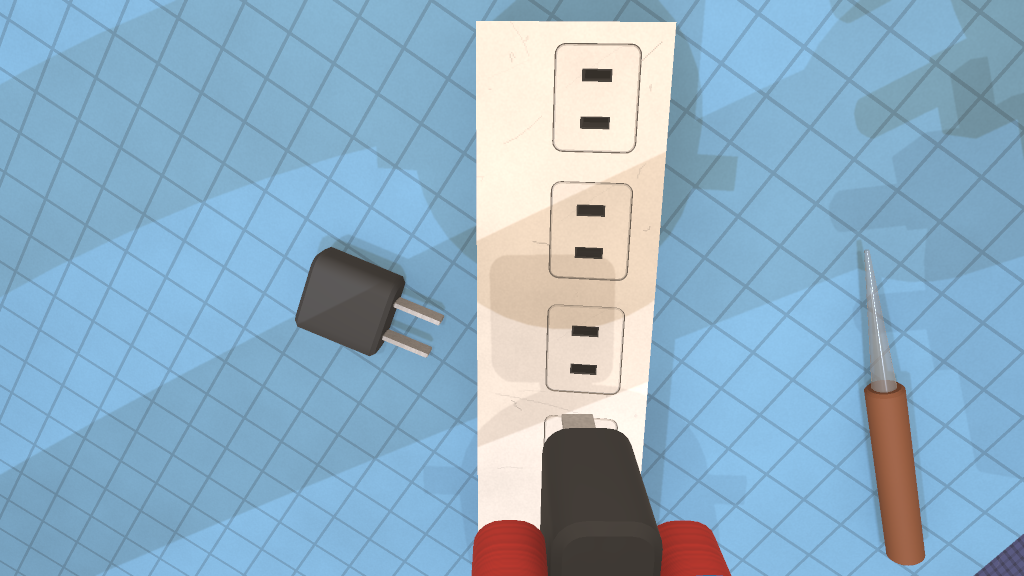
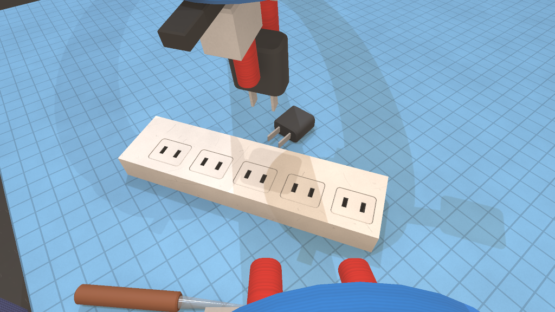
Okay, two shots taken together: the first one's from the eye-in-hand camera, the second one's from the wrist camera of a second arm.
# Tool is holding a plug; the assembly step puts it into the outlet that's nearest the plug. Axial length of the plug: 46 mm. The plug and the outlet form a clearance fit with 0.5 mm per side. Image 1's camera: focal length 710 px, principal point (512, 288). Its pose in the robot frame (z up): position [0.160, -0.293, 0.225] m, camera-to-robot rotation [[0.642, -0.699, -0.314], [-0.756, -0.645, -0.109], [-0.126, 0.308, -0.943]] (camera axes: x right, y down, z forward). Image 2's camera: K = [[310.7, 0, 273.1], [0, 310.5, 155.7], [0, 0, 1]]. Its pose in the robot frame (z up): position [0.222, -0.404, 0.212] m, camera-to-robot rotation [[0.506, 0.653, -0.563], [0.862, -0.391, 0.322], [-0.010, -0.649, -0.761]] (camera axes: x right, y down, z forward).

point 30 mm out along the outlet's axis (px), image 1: (580, 394)
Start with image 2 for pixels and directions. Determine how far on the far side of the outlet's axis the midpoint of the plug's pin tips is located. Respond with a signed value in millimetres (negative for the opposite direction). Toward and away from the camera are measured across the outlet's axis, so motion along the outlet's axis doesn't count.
-4.1
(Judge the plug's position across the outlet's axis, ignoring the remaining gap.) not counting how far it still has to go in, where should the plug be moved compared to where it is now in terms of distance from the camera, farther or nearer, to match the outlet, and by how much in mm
farther, 4.1 mm
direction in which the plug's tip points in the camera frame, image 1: [-0.01, -0.32, 0.95]
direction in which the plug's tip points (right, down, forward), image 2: [0.07, 0.55, 0.83]
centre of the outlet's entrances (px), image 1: (584, 350)
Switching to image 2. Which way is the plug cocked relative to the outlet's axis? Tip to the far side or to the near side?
far side
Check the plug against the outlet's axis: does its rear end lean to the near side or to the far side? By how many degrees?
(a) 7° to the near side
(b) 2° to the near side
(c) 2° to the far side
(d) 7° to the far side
a
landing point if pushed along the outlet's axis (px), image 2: (267, 179)
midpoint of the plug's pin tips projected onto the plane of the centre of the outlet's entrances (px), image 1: (585, 320)
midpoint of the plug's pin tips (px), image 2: (264, 105)
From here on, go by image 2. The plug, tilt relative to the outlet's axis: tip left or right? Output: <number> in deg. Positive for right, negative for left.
4
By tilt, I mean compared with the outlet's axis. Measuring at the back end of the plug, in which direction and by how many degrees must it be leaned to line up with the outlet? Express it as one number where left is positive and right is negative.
-4°
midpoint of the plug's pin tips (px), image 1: (575, 443)
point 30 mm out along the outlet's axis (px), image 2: (253, 150)
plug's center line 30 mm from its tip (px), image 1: (592, 538)
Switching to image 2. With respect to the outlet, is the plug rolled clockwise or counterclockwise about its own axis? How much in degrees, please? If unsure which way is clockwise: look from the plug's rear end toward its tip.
0°
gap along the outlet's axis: 72.8 mm
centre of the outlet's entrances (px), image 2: (255, 176)
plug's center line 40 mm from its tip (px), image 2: (256, 47)
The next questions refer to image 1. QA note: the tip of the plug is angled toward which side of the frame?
Left
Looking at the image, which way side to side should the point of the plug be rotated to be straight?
Right
